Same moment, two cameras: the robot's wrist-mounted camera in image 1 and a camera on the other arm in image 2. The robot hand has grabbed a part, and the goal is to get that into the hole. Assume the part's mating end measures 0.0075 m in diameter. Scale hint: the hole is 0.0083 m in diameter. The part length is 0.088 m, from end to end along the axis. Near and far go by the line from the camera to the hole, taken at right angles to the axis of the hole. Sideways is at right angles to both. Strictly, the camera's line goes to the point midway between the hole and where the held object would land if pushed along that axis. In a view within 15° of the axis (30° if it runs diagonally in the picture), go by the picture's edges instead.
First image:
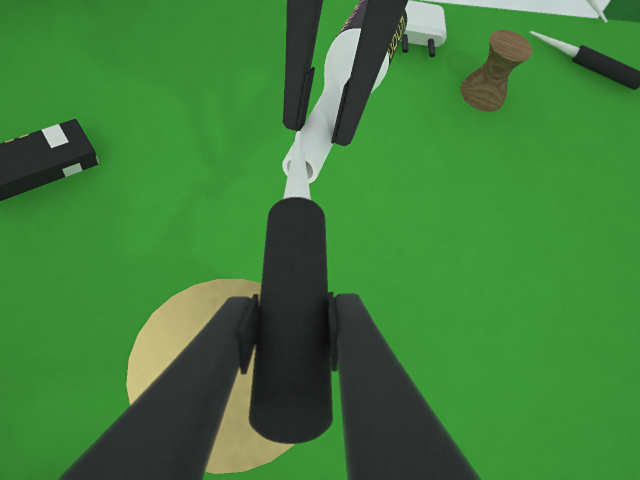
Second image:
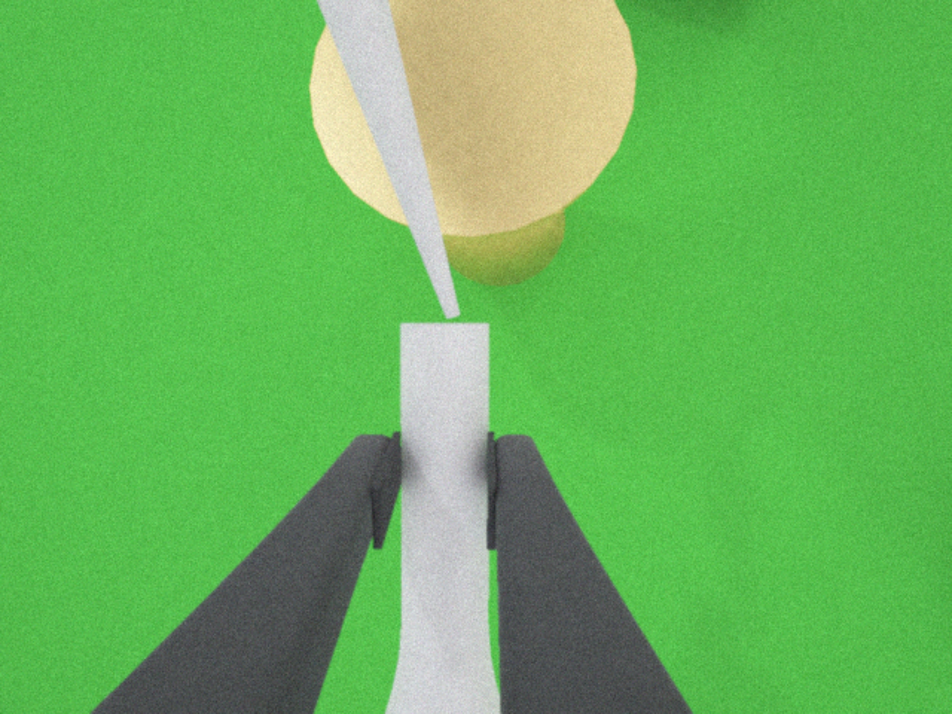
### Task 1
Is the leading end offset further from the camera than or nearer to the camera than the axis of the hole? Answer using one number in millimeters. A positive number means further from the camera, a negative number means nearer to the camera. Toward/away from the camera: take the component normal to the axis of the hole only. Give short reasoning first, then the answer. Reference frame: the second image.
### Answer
The second image: leading end at [453, 316], hole at [445, 323]
The first image: leading end at [298, 133], hole at [299, 169]
Let g be the gap along the axis, d the offset away from the second image's camera, and s the offset to the right in the second image
s ≈ 0.9 mm
In the second image it looks 0.8 mm out along the axis: 1.0 g = 0.8
In the first image it looks -8.6 mm out along the axis: 0.68 g + 0.7 d + 0.22 s = -8.6
Solving: g = 0.8 mm, d = -13.3 mm
Answer: -13.3
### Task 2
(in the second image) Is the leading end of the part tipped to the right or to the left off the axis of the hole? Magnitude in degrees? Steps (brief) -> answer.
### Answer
Leading end at [453, 316]
30 mm back along its center line: [365, 38]
If it were straight, that would be at [453, 37]
The difference has a component of 86.1 px to the left
At about 9.55 px/mm, that's 86.1 / 9.55 = 9.0 mm
Its rear end leans asin(9.0 / 30) = 17° that way, so its leading end points to the right
Answer: right, 17 deg
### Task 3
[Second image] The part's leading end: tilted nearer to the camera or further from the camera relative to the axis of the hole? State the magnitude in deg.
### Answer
further, 7 deg
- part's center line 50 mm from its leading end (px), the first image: [295, 255]
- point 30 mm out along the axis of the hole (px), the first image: [262, 239]
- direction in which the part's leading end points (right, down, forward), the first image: [-0.03, -0.65, 0.76]
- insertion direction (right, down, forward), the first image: [0.28, -0.69, 0.67]
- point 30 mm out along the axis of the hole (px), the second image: [445, 82]
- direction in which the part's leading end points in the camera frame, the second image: [0.29, 0.94, 0.17]
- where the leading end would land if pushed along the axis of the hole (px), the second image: [453, 323]
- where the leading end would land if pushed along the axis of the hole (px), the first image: [299, 131]
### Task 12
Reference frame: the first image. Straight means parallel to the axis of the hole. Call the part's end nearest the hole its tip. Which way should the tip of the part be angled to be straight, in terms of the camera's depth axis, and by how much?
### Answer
Toward the camera, 13°
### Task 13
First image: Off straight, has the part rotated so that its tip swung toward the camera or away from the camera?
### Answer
Away from the camera
